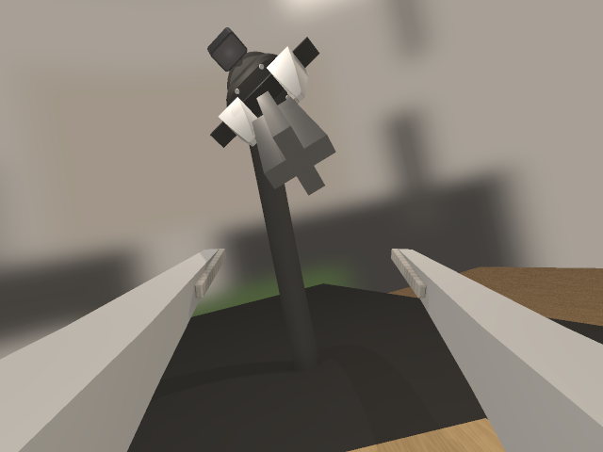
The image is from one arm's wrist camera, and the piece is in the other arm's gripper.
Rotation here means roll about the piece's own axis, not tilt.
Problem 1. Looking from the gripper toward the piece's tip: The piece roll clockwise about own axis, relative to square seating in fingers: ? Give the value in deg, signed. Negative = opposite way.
-12
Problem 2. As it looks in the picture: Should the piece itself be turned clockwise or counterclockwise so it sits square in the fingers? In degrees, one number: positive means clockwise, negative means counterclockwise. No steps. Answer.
-12
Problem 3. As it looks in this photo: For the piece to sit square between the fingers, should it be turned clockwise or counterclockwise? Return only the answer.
Counterclockwise
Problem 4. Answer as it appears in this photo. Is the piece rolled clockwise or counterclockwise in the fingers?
Clockwise
